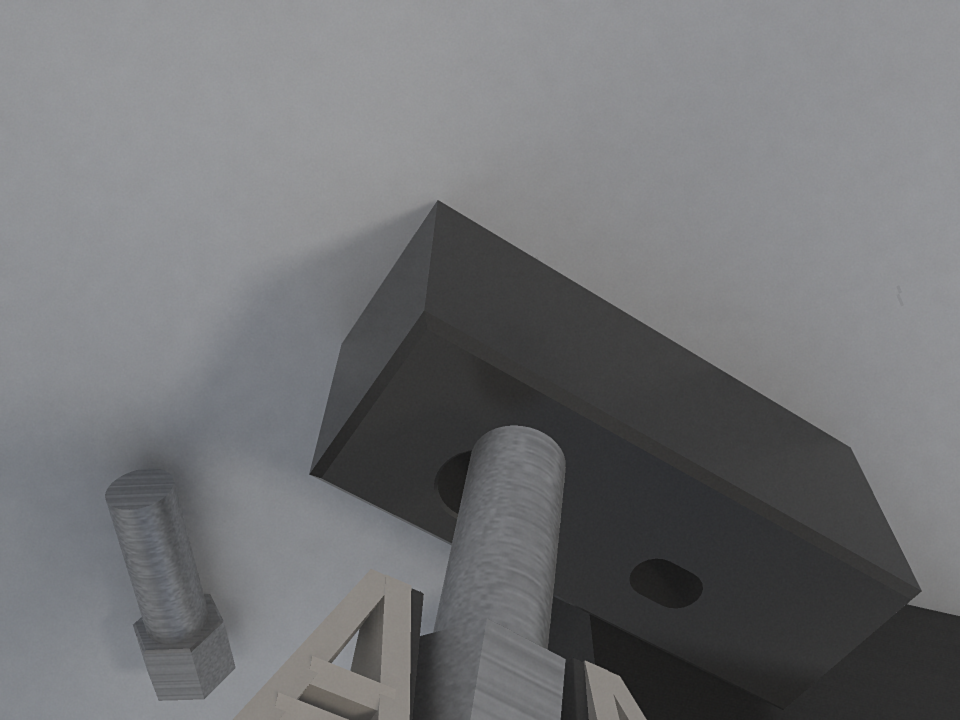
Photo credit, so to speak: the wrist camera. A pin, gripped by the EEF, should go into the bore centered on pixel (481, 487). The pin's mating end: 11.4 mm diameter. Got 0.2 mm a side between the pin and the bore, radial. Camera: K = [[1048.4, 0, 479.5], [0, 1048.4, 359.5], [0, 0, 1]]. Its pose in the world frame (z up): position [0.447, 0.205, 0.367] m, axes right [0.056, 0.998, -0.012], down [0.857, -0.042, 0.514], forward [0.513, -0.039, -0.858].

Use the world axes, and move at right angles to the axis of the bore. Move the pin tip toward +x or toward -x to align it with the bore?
+x
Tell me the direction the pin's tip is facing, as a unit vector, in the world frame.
[-0.07, 0.12, -0.99]
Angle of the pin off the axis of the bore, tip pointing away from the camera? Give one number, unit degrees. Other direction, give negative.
-4
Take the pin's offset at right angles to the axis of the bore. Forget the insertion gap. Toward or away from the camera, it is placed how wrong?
Too much toward the camera
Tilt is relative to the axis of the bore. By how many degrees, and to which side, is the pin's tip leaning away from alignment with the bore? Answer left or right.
7 degrees, right
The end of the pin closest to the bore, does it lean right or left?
It leans right.
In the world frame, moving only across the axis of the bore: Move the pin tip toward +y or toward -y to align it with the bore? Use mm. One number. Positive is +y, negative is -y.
-5
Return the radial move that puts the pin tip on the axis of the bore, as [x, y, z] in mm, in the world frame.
[11.7, -5.2, 0.0]
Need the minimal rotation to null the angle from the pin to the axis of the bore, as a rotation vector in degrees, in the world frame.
[-7, -4, 0]
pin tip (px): (518, 462)
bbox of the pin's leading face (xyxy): [471, 425, 565, 498]
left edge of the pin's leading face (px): (470, 459)
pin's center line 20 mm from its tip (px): (498, 588)
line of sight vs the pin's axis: 41 degrees
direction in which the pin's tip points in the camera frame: [0.13, -0.57, 0.81]
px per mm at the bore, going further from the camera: 5.9
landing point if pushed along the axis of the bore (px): (516, 413)
